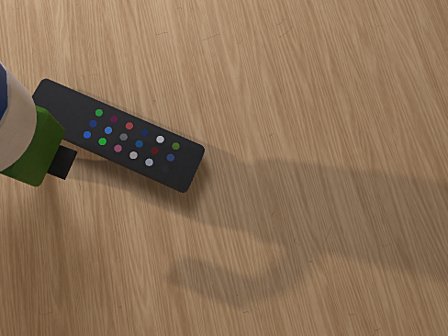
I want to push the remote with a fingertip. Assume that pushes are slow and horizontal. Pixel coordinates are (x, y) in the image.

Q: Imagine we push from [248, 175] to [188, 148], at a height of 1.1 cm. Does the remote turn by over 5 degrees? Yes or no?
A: No
